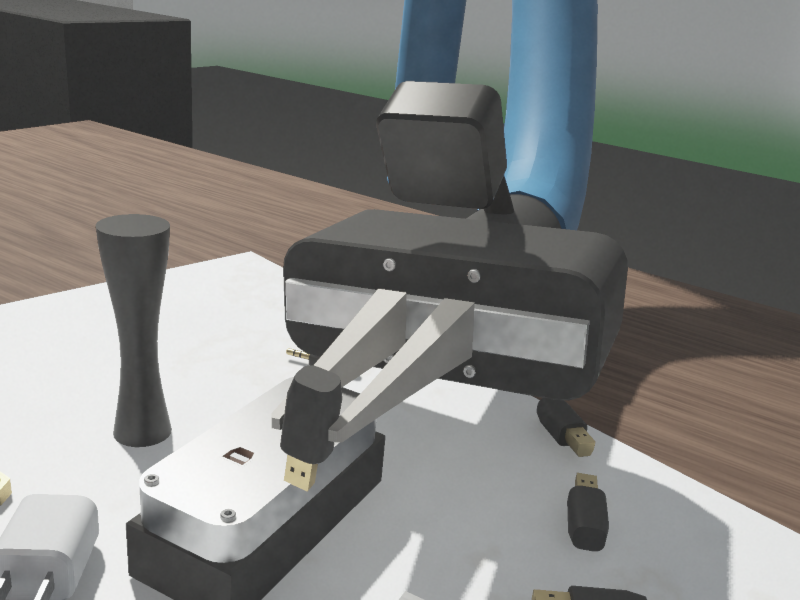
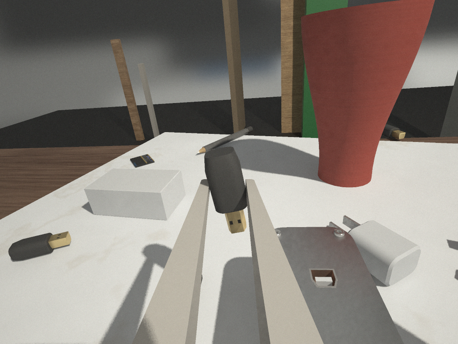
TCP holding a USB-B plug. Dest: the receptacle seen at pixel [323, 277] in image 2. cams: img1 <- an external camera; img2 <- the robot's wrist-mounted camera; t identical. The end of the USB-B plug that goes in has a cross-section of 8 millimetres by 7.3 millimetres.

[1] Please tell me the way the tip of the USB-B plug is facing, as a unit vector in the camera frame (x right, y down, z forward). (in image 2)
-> [0.22, 0.90, 0.38]
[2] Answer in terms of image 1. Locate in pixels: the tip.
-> [301, 479]
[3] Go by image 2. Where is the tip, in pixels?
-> [237, 228]
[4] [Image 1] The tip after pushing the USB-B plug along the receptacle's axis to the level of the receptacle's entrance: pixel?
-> [299, 517]
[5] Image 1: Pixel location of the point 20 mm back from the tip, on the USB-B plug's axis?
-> [310, 426]
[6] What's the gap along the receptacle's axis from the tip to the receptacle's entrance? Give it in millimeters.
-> 14 mm
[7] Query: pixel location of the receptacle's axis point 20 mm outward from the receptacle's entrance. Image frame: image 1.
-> [240, 403]
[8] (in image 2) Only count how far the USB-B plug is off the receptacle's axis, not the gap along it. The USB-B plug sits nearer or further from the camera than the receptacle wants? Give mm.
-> Further, 13 mm.
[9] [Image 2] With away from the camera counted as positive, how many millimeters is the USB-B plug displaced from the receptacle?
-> 13 mm
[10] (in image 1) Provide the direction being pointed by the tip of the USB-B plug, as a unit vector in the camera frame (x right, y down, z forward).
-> [-0.18, 0.86, 0.48]
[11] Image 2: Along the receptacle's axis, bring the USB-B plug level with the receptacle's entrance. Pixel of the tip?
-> [240, 251]
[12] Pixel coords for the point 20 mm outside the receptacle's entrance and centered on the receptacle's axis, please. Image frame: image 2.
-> [327, 238]
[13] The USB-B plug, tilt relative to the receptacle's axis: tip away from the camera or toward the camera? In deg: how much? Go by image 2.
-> 2 degrees toward
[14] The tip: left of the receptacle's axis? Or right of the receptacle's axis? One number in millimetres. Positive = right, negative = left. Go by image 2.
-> -35
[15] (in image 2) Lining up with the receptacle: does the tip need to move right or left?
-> right
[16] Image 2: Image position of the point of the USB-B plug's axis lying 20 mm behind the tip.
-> [228, 188]
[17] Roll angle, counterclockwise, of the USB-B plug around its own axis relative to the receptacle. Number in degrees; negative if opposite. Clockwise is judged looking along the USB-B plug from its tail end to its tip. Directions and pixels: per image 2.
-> 6
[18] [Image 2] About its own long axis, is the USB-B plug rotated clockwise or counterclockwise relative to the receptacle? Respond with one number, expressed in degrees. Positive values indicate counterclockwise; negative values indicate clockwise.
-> 6
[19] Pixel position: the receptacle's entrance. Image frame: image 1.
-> [239, 455]
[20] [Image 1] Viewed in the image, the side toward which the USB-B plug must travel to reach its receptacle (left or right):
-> Left
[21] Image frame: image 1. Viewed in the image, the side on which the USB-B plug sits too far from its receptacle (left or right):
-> Right
